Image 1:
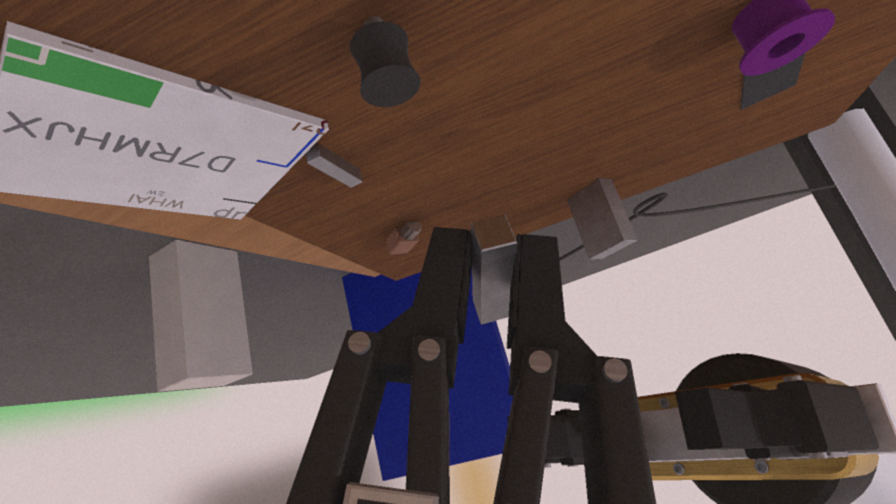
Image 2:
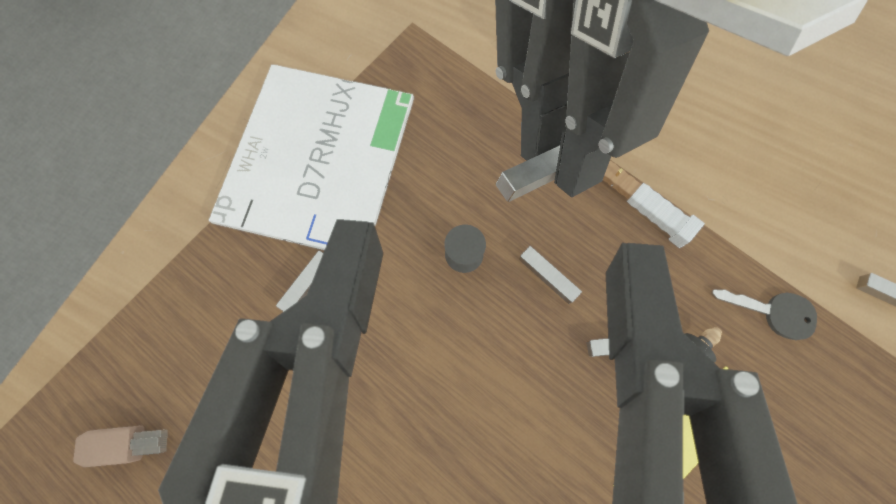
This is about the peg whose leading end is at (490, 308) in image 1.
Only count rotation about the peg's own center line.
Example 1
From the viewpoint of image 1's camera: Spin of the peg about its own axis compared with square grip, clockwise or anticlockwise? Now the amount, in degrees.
anticlockwise, 22°
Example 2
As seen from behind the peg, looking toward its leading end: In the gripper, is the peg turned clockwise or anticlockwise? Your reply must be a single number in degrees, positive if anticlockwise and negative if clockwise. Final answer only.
22
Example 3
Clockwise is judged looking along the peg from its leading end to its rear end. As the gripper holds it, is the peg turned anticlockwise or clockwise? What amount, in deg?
clockwise, 22°
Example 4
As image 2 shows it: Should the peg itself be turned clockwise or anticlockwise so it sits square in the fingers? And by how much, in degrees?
anticlockwise, 22°
